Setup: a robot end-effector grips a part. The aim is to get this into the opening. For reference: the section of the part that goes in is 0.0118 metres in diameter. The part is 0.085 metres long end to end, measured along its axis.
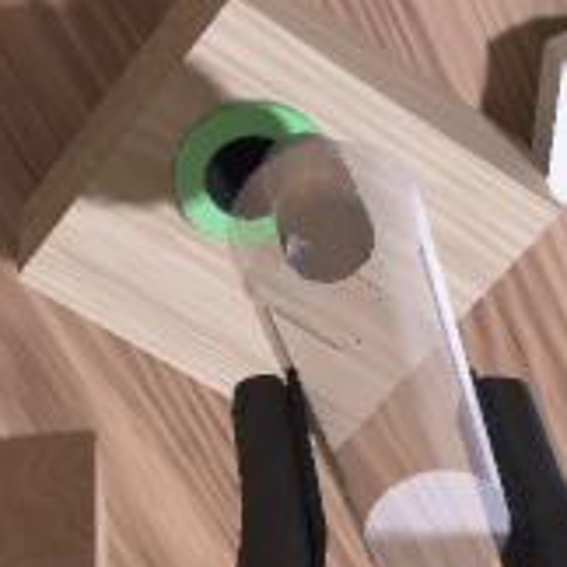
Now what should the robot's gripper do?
Tilt the part's tail end 3 degrees to the left and 4 degrees away from the viewer, pivoting on its tip. Move the part 7.2 mm to the left and 4.7 mm away from the viewer. Then slide it straight in.
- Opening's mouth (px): (252, 177)
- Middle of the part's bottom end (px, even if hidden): (302, 169)
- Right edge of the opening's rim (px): (294, 169)
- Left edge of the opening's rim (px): (209, 186)
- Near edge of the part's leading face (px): (295, 133)
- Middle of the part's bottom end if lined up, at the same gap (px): (257, 208)
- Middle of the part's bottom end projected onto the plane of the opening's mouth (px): (295, 140)
